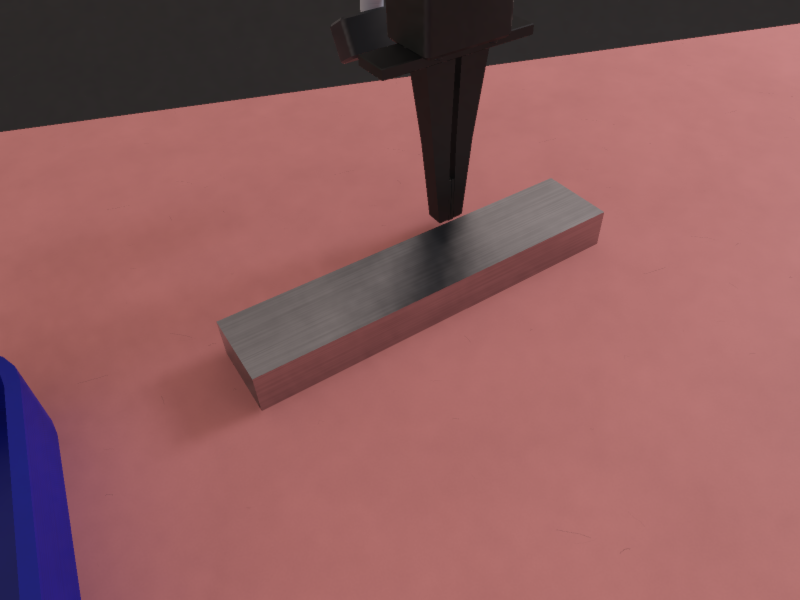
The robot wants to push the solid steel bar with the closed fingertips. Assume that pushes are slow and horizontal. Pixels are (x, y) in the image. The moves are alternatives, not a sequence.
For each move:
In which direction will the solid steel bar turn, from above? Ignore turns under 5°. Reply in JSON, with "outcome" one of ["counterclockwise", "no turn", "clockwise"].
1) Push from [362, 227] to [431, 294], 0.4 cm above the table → {"outcome": "no turn"}
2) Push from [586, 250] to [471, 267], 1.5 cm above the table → {"outcome": "counterclockwise"}
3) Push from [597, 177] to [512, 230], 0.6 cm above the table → {"outcome": "no turn"}
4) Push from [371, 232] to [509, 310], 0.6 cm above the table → {"outcome": "clockwise"}
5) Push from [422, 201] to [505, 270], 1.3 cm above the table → {"outcome": "clockwise"}
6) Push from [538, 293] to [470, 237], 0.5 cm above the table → {"outcome": "counterclockwise"}
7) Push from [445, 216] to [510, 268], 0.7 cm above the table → {"outcome": "clockwise"}
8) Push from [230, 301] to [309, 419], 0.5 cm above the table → {"outcome": "counterclockwise"}
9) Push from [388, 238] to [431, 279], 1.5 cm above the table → {"outcome": "no turn"}
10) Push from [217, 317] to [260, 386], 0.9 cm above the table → {"outcome": "counterclockwise"}
